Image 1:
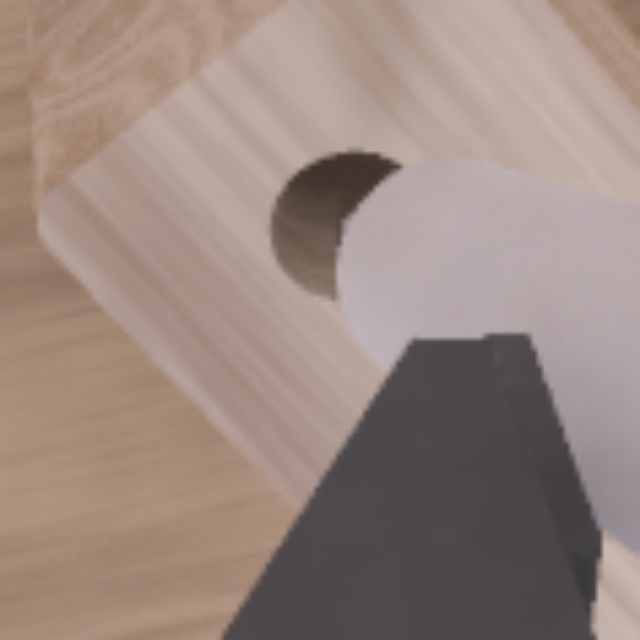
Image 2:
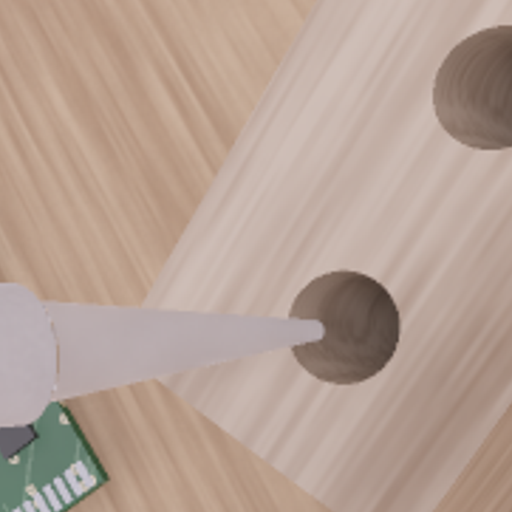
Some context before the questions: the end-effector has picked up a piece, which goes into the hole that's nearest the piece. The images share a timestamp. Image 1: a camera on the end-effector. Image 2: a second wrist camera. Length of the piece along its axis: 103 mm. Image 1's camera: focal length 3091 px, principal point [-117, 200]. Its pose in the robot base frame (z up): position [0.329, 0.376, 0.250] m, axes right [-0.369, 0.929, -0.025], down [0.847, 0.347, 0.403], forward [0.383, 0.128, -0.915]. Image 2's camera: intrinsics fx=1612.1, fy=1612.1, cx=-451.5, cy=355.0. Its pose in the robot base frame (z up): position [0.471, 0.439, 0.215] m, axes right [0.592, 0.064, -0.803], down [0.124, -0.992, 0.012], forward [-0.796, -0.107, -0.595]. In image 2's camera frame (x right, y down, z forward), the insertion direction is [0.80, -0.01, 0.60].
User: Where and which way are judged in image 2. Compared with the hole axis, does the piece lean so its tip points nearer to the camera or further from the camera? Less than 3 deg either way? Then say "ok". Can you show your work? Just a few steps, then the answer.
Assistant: If it were straight, the piece would be seen about 28° from end-on
It's seen about 48° from end-on
Its tail end leans 48 - 28 = 20° further from the camera, so its tip points nearer to the camera
So: Nearer
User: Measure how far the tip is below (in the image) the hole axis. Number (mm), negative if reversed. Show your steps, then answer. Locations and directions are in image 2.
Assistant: Tip at [316, 330], hole at [342, 327]
Gap along the axis ≈ 2.5 mm
Pushed straight in, it lands at [330, 330]
Its miss has a component of 2.4 px toward the bottom of the picture
Scale that way ≈ 10.8 px/mm
Offset = 2.4 / 10.8 = 0.2 mm
So: +0.2
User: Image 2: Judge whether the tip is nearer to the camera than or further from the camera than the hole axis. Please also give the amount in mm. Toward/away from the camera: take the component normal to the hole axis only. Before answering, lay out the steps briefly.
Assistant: Image 2: tip at [316, 330], hole at [342, 327]
Image 1: tip at [357, 226], hole at [351, 227]
Let g be the gap along the axis, d the offset away from image 2's camera, and s the offset downward in image 2
s ≈ 0.2 mm
In image 2 it looks 2.1 mm out along the axis: 0.46 g + 0.89 d = 2.1
In image 1 it looks 0.1 mm out along the axis: 0.43 g - 0.76 d - 0.48 s = 0.1
Solving: g = 2.4 mm, d = 1.1 mm
So: Further, 1.1 mm
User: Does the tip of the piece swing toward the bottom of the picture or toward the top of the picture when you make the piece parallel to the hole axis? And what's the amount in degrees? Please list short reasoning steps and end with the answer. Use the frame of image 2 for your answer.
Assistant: Tip at [316, 330]
30 mm back along its center line: [32, 352]
If it were straight, that would be at [123, 331]
The difference has a component of 21.7 px toward the bottom of the picture
At about 11.95 px/mm, that's 21.7 / 11.95 = 1.8 mm
Its tail end leans asin(1.8 / 30) = 3° that way, so its tip points toward the top of the picture
So: Down, 3 deg
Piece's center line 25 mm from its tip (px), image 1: [428, 262]
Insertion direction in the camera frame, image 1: [0.03, -0.40, 0.91]
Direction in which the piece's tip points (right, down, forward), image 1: [0.00, -0.07, 1.00]
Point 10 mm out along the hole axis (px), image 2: [284, 327]
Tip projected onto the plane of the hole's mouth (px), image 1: [353, 210]
